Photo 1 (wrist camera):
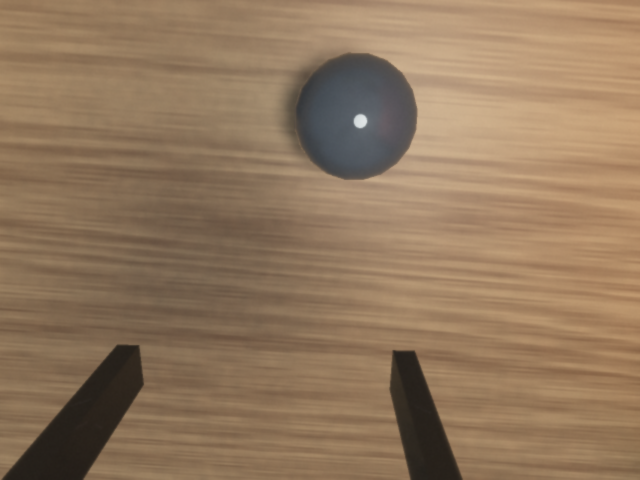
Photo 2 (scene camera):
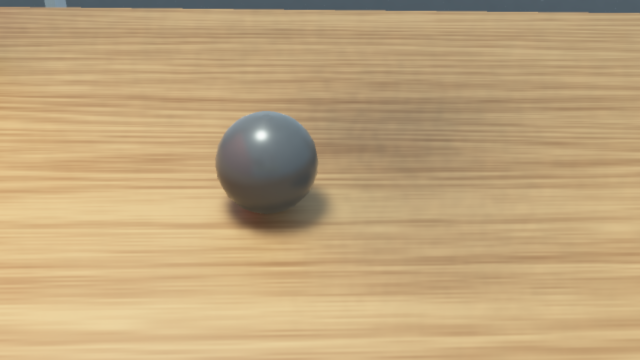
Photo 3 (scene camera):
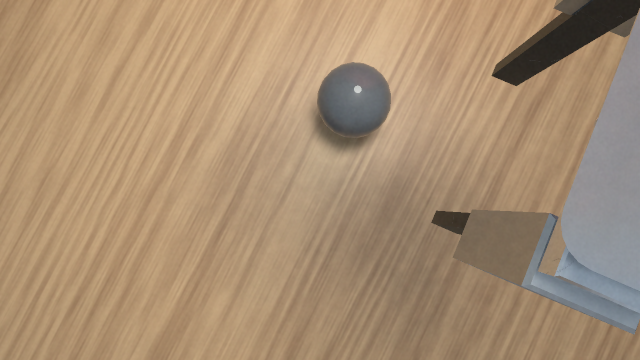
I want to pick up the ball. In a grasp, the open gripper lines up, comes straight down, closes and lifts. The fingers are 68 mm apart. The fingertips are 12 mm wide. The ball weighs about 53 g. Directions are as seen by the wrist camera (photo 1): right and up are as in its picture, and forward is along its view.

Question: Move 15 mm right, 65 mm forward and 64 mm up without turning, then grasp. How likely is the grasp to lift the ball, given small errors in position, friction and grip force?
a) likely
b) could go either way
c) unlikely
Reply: c
